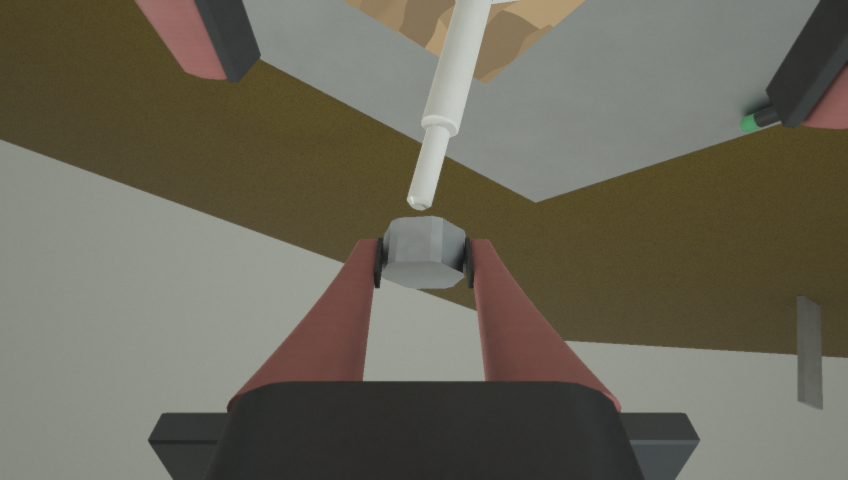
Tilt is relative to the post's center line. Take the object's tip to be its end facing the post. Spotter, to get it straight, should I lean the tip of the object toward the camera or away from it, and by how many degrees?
Toward the camera, 8°
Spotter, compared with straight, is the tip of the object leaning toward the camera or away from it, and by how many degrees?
Away from the camera, 8°
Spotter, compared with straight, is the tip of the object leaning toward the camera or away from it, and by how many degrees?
Away from the camera, 8°
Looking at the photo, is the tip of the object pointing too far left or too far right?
It's pointing too far left.
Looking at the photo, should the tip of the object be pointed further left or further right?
It should be pointed further right.
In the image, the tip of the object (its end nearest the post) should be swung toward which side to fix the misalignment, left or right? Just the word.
right
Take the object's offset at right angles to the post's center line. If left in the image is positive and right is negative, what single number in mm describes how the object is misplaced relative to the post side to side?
-4.2 mm
